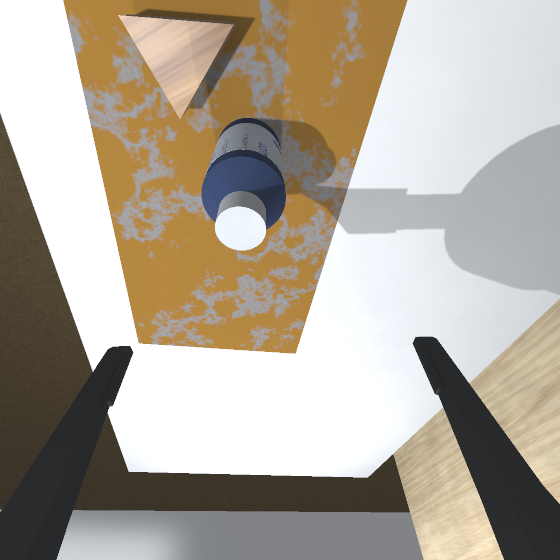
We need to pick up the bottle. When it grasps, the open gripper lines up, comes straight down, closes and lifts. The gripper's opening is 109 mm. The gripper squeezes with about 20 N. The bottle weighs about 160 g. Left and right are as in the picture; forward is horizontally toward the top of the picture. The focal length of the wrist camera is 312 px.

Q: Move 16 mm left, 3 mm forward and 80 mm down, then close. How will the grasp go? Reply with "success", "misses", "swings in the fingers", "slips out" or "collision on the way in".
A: success

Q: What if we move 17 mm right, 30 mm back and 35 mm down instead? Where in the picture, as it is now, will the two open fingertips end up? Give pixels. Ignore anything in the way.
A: [203, 327] and [406, 321]

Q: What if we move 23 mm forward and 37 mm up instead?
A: [54, 414] and [491, 398]
